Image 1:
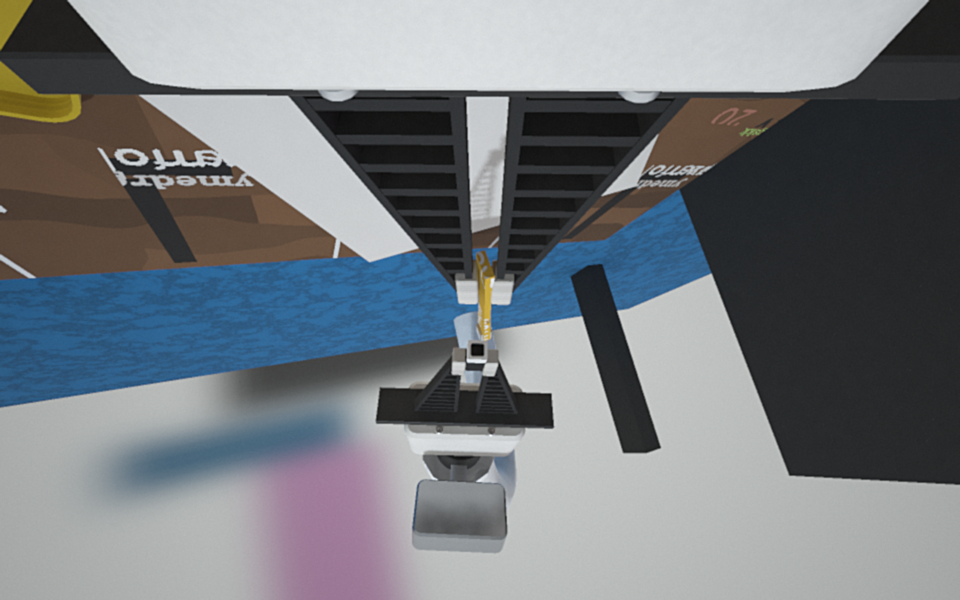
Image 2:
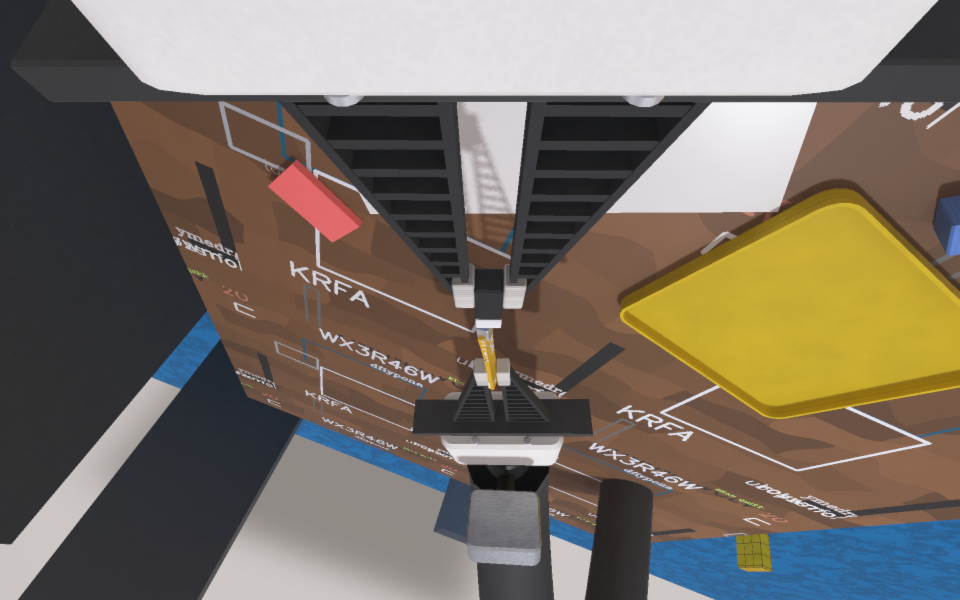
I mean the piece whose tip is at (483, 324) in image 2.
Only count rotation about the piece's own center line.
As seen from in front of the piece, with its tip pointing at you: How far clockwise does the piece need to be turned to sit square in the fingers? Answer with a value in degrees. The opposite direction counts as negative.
-19.0
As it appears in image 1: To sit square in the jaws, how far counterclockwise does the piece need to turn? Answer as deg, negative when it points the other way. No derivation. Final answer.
-19.0
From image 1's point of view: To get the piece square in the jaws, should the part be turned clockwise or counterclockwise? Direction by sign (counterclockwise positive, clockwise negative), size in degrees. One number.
-19.0
